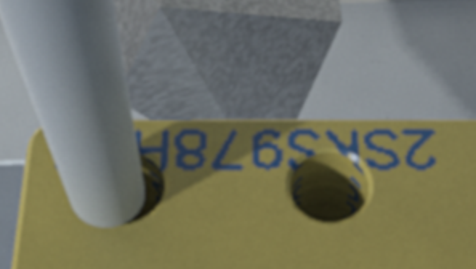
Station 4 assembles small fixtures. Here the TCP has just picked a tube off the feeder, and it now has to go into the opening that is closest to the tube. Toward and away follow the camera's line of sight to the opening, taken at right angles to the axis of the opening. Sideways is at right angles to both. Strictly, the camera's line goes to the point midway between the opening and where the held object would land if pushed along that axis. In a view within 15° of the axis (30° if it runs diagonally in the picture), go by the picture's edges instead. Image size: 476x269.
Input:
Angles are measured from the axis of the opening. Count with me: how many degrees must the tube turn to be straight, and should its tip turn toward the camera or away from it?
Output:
5 degrees, toward the camera.

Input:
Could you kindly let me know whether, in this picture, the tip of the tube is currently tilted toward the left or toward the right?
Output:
The tip is tilted toward the left.

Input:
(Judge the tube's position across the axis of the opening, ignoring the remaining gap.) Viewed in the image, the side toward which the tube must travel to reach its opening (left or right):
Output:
Right

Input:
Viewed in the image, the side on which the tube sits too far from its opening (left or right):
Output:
Left
